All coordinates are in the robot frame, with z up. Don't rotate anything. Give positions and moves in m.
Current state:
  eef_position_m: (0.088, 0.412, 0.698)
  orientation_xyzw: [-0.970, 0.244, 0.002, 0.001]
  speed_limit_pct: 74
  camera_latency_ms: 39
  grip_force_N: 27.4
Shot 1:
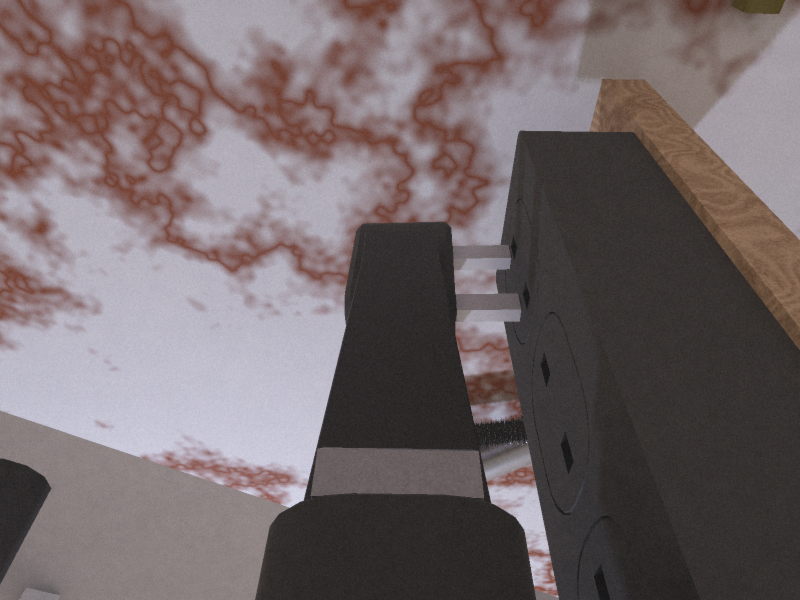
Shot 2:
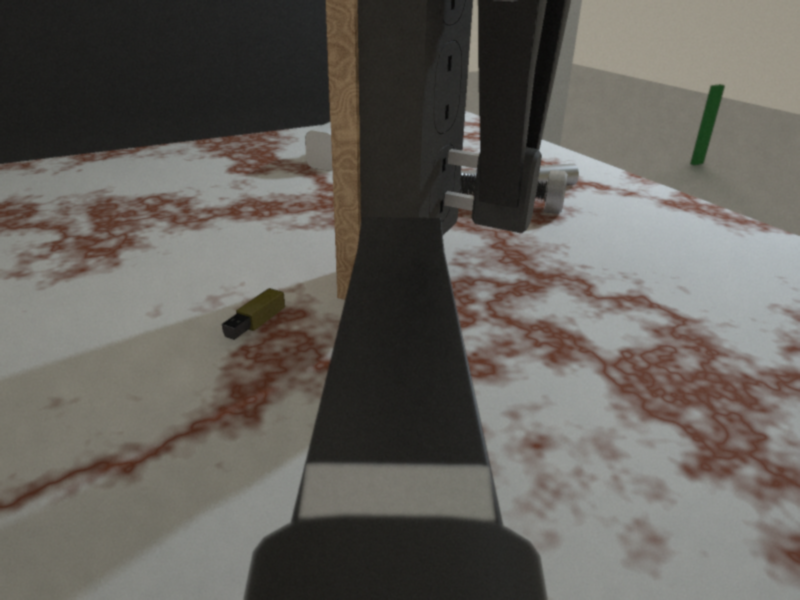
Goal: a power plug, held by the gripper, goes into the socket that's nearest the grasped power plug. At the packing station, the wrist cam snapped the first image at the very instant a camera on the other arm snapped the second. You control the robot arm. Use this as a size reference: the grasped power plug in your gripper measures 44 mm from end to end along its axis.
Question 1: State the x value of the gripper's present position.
0.088
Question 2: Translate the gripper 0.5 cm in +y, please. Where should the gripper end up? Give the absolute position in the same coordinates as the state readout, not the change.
(0.088, 0.417, 0.698)
